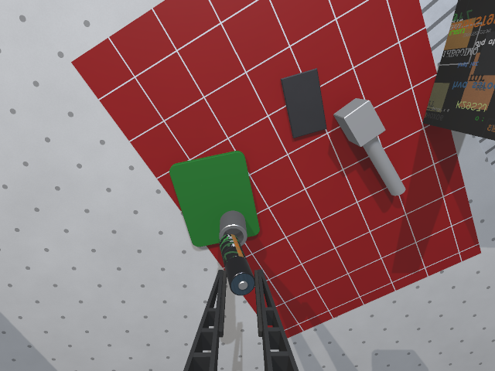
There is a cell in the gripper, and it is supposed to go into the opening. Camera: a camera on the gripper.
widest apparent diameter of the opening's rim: 21 px
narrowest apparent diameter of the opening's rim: 17 px
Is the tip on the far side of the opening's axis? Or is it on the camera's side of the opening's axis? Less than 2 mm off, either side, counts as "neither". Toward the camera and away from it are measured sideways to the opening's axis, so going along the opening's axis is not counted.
far side
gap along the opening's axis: 1 mm
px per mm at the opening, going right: 1.4
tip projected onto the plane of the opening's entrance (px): (228, 241)
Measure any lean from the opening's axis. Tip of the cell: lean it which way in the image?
Right
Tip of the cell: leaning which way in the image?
Left
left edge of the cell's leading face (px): (219, 244)
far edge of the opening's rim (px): (233, 245)
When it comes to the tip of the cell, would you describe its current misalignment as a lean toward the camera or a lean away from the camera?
Away
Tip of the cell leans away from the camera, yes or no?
Yes
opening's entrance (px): (233, 237)
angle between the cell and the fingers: 15°
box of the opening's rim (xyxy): [223, 228, 243, 245]
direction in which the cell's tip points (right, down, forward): [-0.20, -0.22, 0.95]
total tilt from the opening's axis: 12°
